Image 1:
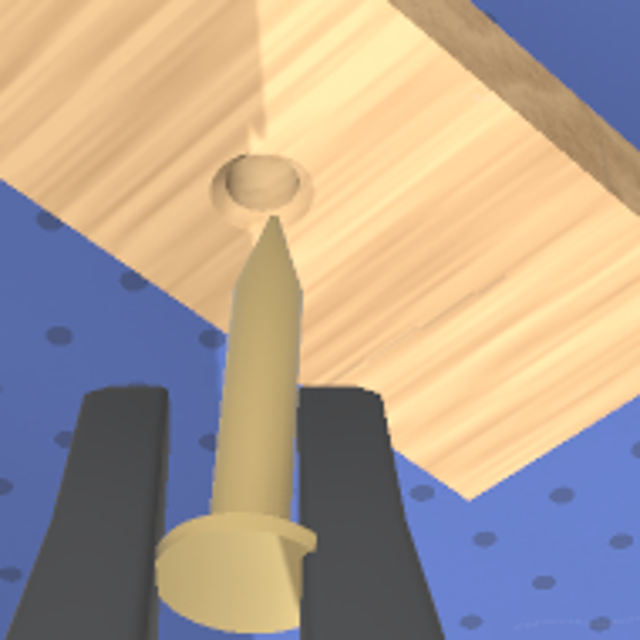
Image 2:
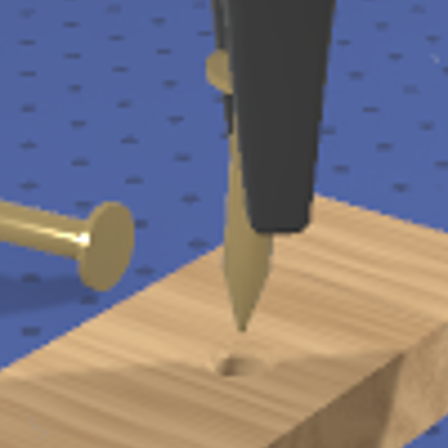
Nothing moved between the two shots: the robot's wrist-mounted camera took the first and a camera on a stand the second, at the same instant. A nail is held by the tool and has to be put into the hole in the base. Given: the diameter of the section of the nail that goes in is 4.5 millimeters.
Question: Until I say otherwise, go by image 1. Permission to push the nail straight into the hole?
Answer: No. Swing the nail's back end 3° right and 4° toward the camera, pivoting on its leading end. Move the nail 0.8 mm left. Then guide it straight in.
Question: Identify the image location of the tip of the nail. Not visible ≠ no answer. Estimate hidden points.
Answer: (274,218)
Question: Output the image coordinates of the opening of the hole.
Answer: (262,193)
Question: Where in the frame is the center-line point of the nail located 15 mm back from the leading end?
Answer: (259,401)
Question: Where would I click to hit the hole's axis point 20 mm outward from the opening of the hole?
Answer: (261,420)
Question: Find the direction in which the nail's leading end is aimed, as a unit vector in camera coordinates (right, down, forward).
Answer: [0.06, -0.62, 0.78]
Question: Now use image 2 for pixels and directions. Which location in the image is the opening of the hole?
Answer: (241,358)
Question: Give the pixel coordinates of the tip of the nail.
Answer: (241,331)
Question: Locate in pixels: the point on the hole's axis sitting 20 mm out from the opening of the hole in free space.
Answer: (237,160)
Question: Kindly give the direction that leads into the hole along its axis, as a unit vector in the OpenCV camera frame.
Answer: [0.01, 0.90, 0.44]
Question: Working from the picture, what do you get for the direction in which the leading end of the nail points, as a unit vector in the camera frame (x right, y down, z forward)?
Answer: [-0.07, 0.87, 0.48]
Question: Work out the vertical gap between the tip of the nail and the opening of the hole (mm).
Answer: 2.5
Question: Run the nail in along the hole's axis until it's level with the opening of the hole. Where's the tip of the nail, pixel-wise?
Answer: (241,354)
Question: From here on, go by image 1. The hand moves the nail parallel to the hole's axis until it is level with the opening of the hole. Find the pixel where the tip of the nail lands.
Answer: (273,194)
